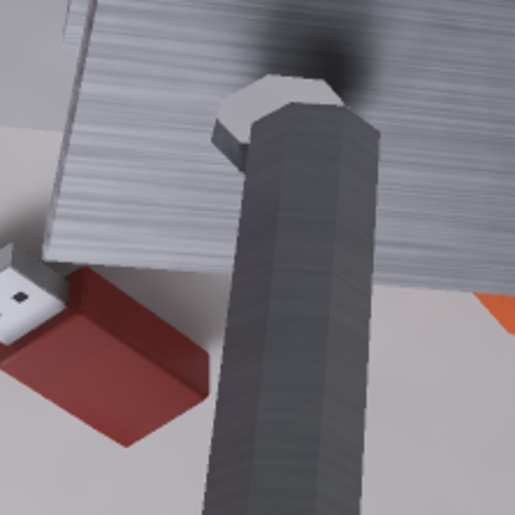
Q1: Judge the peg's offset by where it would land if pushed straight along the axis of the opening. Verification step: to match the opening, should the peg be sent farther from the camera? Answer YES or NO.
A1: YES
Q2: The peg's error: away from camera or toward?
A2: Toward the camera.
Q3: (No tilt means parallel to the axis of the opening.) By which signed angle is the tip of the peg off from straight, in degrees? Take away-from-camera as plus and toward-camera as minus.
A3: -9.3°
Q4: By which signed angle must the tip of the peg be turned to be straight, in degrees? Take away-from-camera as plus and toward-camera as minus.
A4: +9.3°
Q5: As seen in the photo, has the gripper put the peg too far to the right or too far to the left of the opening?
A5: It has put it too far to the right.
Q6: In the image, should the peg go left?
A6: Yes
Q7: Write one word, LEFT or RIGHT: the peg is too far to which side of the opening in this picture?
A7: RIGHT
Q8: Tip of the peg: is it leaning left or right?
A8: Right.
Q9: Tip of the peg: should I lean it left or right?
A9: Left.
